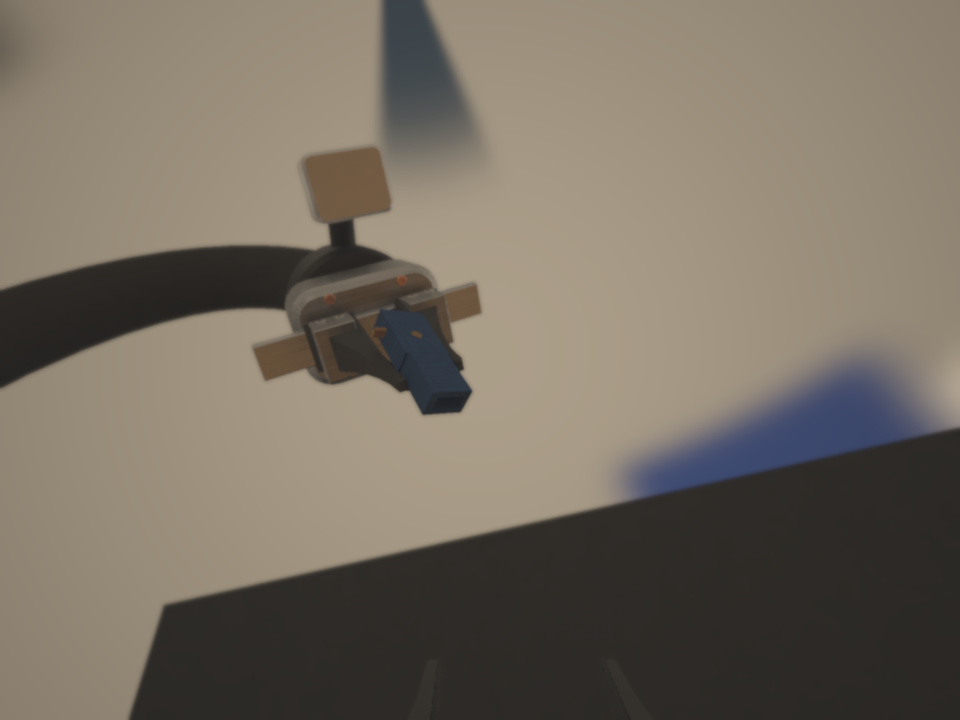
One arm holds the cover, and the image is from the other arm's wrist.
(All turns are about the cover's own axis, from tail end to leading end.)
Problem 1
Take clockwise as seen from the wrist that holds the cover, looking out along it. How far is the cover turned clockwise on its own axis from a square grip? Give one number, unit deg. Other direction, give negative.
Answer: -25

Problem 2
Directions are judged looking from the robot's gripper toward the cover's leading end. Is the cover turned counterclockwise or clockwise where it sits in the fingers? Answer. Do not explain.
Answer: Counterclockwise

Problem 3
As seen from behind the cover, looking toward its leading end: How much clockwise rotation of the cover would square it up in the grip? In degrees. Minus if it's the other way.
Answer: +25
